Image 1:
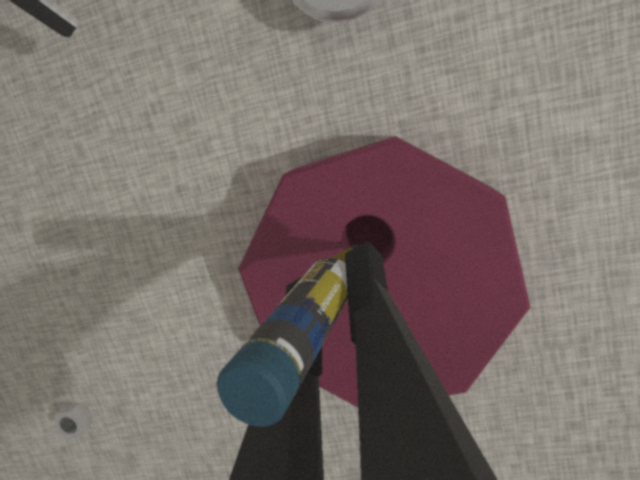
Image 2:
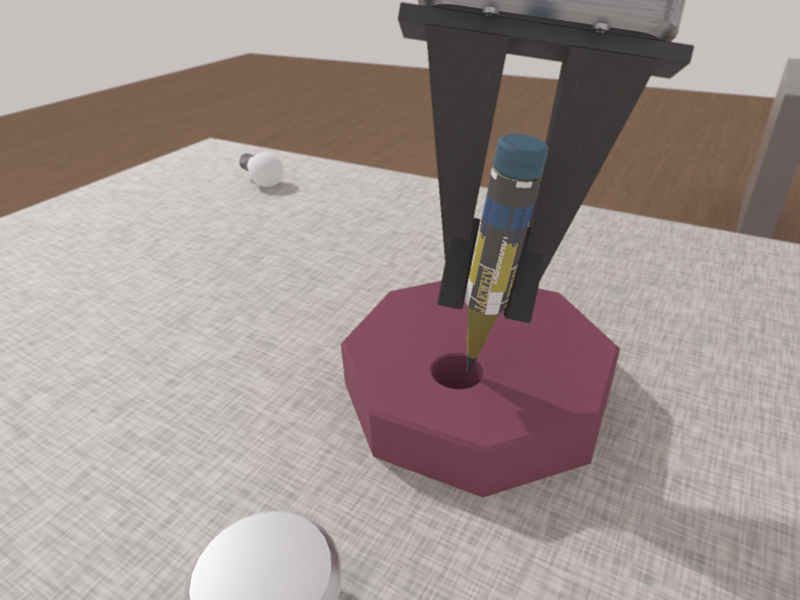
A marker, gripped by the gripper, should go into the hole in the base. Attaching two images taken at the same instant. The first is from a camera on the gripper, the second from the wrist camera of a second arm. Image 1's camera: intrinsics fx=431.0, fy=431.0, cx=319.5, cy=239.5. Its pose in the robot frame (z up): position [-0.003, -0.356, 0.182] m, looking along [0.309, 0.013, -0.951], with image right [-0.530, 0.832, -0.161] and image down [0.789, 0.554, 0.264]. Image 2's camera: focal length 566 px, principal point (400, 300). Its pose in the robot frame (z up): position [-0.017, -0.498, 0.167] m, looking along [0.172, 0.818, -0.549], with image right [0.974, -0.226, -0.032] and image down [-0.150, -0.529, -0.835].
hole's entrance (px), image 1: (366, 241)
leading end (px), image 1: (355, 246)
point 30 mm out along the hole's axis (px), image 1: (361, 267)
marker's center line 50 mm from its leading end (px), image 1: (314, 303)
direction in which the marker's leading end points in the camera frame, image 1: [0.30, -0.30, 0.91]
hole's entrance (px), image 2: (457, 370)
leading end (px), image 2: (468, 370)
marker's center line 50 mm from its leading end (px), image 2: (495, 261)
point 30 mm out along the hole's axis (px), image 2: (459, 305)
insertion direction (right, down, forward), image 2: [0.03, 0.84, 0.55]
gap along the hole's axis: 1 mm
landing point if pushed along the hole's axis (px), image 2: (468, 373)
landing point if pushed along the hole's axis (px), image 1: (355, 245)
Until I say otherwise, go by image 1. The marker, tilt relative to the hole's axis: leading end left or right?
right
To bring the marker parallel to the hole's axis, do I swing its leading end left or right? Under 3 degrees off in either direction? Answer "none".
left
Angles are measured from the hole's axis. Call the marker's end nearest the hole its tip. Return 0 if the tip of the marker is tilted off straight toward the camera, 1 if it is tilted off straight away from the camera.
0
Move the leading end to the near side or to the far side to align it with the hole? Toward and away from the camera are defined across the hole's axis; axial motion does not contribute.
near side
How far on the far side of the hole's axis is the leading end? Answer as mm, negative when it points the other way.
2
